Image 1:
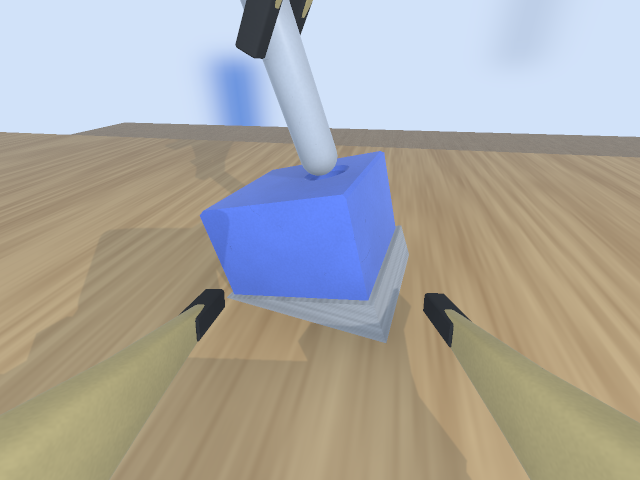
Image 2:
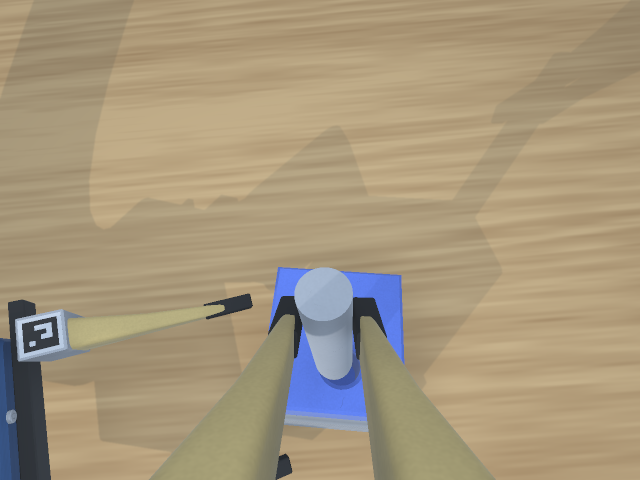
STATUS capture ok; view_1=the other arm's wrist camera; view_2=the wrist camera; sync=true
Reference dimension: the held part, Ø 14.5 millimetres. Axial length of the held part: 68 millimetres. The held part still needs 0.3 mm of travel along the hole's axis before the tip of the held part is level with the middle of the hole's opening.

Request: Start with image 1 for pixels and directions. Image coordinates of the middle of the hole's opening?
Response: (326, 172)
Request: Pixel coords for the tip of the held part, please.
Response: (324, 173)
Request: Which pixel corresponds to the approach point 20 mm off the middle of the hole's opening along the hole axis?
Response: (314, 121)
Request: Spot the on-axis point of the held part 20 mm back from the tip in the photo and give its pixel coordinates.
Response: (307, 123)
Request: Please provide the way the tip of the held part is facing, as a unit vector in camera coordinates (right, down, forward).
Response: [0.33, 0.84, 0.43]
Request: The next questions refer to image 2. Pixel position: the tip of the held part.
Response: (334, 364)
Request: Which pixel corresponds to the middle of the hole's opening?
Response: (341, 364)
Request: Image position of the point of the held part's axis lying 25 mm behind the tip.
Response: (331, 346)
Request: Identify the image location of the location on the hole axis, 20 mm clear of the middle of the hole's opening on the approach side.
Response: (343, 354)
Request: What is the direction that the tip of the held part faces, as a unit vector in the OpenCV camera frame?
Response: [0.07, 0.55, 0.83]
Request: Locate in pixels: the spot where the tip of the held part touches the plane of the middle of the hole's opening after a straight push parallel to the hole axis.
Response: (334, 364)
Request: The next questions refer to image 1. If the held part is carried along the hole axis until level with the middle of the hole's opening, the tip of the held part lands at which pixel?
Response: (324, 174)
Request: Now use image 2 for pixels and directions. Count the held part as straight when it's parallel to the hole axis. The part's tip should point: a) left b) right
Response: a
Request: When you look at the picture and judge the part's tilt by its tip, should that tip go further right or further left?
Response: The tip should go further left.
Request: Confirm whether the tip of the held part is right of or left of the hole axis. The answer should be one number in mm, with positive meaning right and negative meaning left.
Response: -2.8
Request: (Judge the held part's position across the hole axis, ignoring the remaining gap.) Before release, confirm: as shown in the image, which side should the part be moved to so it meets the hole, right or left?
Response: Right
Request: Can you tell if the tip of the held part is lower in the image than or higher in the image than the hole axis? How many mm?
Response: 0.1 mm lower
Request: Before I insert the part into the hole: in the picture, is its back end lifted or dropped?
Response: Lifted
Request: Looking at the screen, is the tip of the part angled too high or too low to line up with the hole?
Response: Too low
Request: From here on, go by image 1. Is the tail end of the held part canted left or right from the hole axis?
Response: left
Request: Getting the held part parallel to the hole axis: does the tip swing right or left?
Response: left
